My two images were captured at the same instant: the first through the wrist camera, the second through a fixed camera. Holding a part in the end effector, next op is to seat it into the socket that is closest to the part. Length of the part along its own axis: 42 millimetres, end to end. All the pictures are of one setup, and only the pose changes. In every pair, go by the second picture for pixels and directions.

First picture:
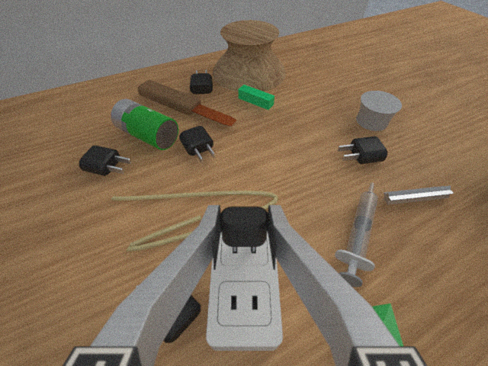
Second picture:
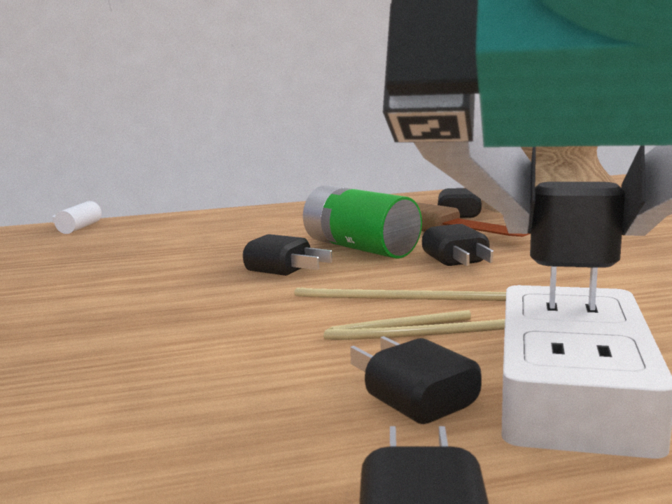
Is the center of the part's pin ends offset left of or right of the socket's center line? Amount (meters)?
0.000 m
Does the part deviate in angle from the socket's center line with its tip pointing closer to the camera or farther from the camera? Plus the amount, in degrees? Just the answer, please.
0°
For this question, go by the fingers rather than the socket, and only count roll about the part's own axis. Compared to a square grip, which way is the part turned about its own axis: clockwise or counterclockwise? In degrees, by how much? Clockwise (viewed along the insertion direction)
0°
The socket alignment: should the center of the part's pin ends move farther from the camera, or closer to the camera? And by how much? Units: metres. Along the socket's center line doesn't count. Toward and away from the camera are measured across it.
0.000 m
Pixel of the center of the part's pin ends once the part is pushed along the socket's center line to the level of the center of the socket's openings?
(571, 307)

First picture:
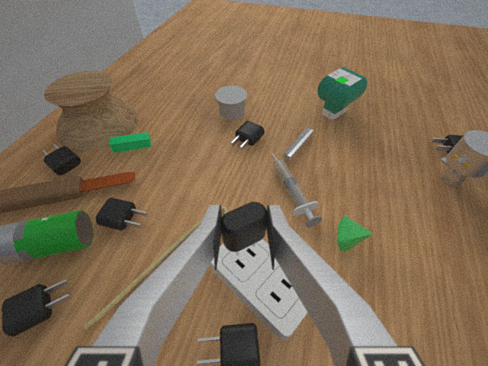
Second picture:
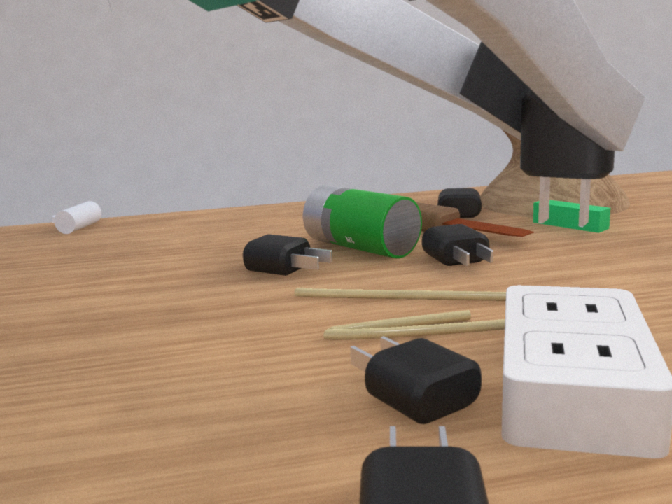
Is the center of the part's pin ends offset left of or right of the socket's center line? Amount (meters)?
0.004 m left
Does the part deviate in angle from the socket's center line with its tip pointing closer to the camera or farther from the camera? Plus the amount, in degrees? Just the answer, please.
0°
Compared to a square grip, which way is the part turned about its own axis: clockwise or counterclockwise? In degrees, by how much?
28° counterclockwise
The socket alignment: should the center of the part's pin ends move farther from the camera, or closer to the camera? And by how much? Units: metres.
0.003 m farther
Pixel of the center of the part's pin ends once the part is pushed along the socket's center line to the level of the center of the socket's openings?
(559, 309)

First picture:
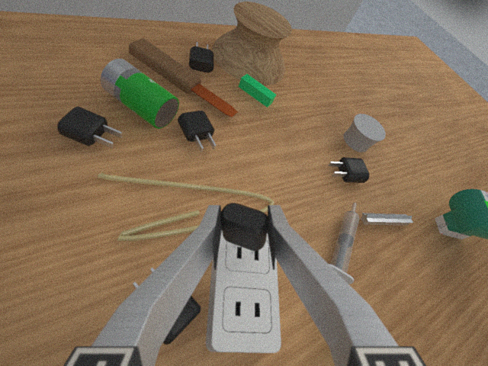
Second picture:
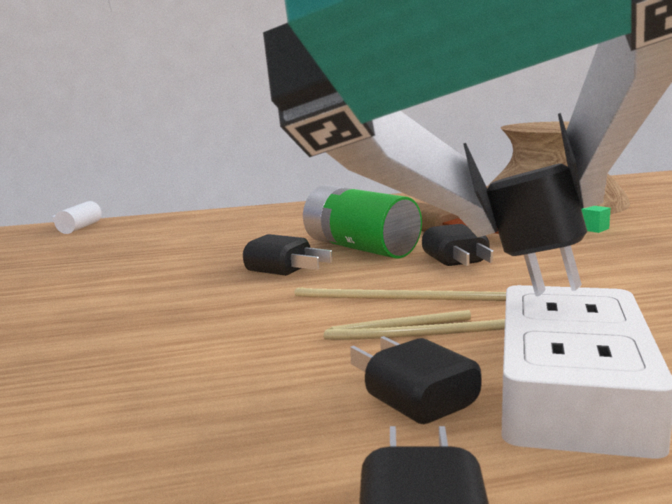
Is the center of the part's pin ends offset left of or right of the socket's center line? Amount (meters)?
0.004 m left
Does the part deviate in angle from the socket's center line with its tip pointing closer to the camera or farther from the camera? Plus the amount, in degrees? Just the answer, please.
4° closer
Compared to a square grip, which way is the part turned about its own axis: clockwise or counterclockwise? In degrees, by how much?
21° clockwise
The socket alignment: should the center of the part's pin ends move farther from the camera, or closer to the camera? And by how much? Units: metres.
0.002 m closer
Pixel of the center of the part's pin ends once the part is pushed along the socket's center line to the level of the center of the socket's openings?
(558, 304)

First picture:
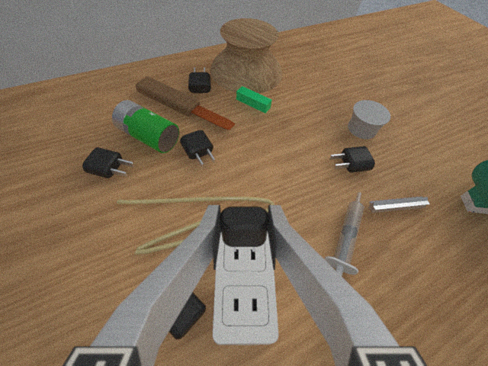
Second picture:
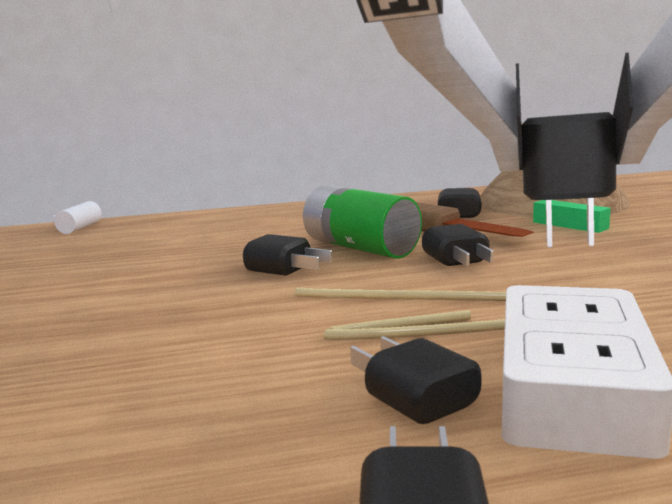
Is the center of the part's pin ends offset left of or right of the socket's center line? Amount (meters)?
0.002 m left
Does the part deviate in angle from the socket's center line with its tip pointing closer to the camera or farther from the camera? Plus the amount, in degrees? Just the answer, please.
4° closer
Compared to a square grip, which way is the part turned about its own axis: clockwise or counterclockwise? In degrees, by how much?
0°
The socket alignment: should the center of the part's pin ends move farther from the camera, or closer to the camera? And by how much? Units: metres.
0.003 m farther
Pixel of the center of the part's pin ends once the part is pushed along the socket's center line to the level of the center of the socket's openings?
(566, 309)

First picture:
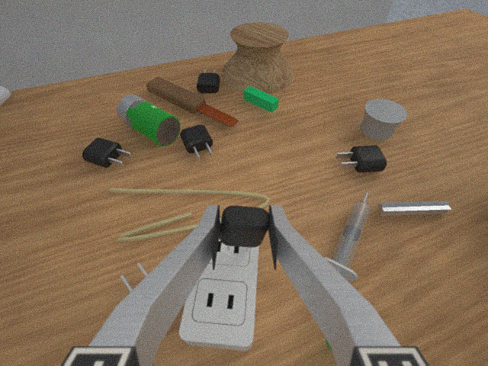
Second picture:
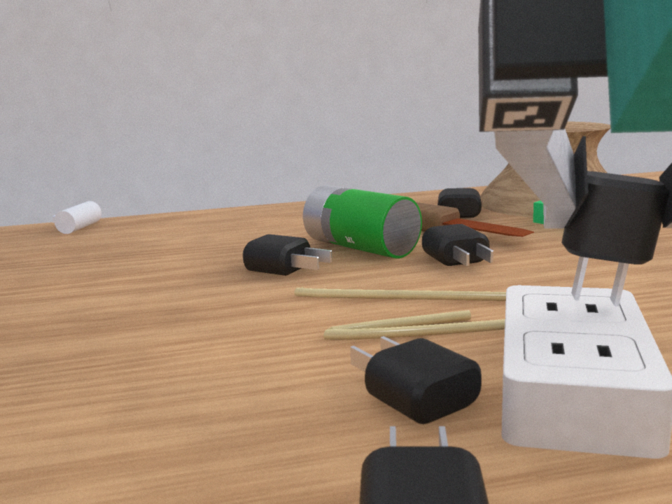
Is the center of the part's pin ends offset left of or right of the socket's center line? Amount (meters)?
0.007 m right
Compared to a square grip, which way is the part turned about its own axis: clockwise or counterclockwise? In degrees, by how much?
0°
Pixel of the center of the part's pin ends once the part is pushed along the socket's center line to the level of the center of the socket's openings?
(593, 308)

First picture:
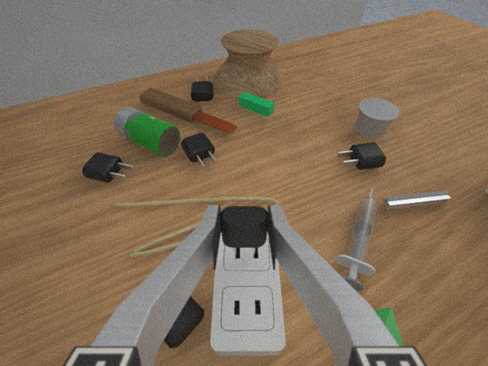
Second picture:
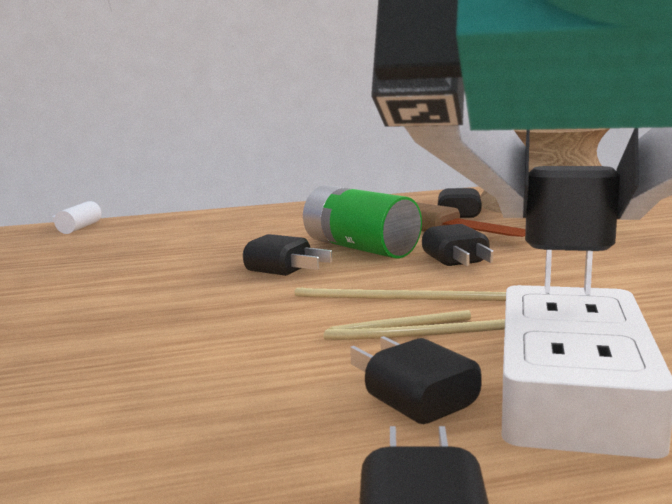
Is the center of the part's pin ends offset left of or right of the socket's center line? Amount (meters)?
0.002 m left
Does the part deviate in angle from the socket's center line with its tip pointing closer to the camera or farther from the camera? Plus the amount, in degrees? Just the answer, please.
2° closer
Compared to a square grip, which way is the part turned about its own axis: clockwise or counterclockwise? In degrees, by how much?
0°
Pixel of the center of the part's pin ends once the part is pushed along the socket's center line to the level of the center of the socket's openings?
(566, 307)
